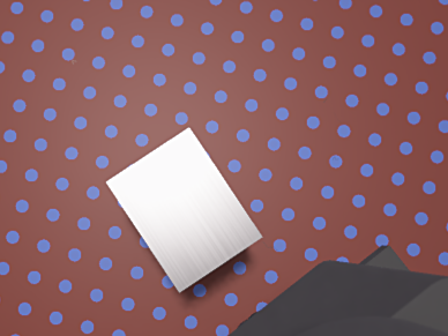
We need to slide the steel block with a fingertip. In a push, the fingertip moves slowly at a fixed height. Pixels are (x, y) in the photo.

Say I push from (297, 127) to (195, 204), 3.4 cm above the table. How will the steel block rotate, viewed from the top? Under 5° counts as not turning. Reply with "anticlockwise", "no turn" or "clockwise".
no turn
